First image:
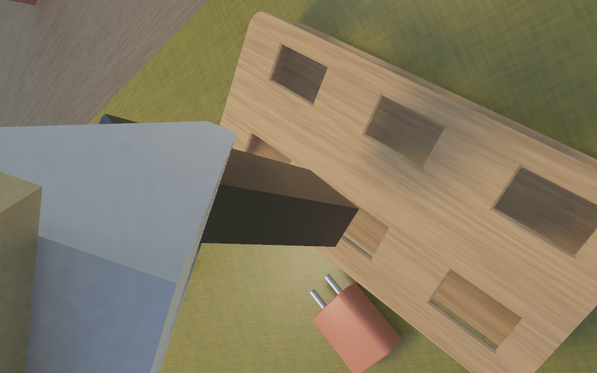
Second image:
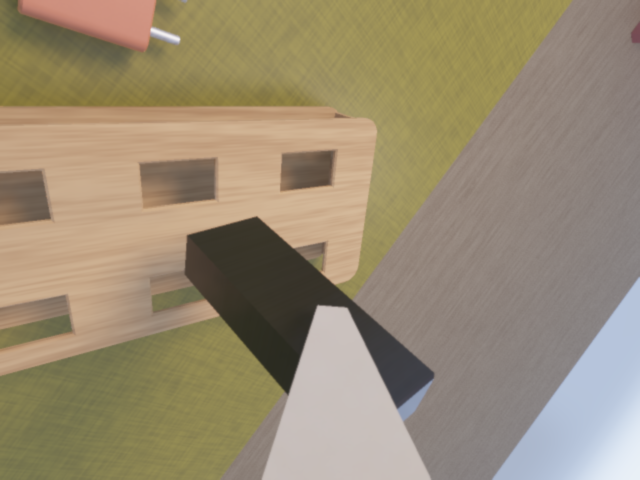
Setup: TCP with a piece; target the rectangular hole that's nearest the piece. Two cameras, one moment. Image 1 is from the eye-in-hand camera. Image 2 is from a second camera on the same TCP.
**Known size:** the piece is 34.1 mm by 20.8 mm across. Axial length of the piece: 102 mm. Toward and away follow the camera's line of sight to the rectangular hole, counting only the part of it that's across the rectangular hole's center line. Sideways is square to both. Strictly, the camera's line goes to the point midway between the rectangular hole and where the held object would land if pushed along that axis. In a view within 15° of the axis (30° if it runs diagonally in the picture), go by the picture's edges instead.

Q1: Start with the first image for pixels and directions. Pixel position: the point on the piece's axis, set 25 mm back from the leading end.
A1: [289, 201]

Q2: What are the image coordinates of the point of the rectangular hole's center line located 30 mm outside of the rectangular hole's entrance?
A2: [324, 238]

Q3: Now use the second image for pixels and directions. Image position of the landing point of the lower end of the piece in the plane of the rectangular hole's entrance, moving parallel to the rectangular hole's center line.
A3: [193, 214]

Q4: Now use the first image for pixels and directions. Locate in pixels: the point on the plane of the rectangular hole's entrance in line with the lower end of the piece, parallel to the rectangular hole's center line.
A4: [358, 194]

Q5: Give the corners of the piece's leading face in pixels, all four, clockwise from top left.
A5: [311, 173], [357, 209], [336, 243], [293, 204]

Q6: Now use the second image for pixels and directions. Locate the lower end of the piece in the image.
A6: [220, 243]

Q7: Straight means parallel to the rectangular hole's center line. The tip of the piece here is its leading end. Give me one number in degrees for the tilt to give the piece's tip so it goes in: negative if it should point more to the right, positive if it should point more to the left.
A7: -9°

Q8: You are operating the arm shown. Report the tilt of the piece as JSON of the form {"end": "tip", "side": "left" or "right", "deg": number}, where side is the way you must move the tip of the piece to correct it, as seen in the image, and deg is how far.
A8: {"end": "tip", "side": "right", "deg": 9}

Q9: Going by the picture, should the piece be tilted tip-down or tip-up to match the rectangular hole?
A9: tip-down

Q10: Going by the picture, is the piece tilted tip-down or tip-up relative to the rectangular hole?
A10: tip-up

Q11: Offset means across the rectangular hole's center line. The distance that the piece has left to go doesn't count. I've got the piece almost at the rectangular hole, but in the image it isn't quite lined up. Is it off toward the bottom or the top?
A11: bottom

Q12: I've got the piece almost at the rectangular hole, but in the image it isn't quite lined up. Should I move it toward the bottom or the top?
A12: top

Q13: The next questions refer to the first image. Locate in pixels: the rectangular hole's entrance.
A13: [353, 224]

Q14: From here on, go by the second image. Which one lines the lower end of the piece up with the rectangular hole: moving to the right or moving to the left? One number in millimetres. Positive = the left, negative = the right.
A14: 3.6

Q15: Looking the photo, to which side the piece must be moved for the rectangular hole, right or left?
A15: Left

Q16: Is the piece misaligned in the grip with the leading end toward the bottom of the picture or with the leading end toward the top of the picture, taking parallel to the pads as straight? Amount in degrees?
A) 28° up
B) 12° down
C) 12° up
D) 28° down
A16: C

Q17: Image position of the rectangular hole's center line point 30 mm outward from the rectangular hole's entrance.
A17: [203, 205]

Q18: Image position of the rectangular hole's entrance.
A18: [180, 183]

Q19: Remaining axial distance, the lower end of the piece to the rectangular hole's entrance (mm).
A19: 34.5 mm

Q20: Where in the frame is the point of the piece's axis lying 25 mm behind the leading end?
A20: [253, 276]

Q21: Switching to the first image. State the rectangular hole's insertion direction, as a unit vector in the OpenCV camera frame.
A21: [0.59, -0.15, 0.79]

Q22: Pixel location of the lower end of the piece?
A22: [323, 207]
